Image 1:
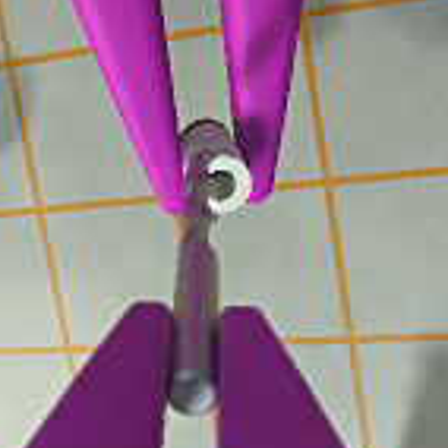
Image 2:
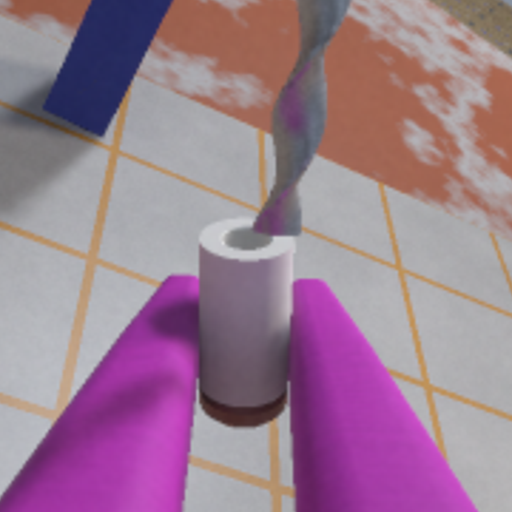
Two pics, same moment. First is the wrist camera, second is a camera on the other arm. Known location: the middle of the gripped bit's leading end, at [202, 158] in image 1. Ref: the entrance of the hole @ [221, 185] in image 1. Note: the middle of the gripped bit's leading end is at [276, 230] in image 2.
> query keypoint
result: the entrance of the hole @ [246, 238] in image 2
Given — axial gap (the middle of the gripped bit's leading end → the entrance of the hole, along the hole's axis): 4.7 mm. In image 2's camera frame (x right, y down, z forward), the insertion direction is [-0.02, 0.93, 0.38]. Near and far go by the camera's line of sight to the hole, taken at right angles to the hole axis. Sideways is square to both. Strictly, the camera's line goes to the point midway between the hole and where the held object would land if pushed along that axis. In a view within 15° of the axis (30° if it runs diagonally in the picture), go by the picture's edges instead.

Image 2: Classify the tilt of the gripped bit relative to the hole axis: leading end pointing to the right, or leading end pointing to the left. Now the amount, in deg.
8 degrees left
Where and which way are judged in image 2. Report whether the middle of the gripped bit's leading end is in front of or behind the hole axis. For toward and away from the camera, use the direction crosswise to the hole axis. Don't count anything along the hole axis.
In front
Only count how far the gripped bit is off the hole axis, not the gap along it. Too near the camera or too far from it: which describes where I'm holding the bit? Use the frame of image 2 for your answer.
Too near the camera.
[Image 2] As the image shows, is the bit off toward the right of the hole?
Yes
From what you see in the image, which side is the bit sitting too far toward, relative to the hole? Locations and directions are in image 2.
The right
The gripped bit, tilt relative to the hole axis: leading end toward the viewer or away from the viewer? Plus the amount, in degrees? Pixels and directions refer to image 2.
1 degree away
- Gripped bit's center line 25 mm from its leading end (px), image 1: [199, 212]
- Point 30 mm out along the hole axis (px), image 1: [249, 254]
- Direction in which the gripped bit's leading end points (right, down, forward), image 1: [0.03, -0.36, 0.93]
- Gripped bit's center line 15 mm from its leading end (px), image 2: [302, 101]
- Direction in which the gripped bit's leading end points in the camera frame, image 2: [-0.16, 0.90, 0.40]
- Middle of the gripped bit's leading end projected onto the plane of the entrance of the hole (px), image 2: [275, 269]
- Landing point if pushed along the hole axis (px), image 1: [198, 149]
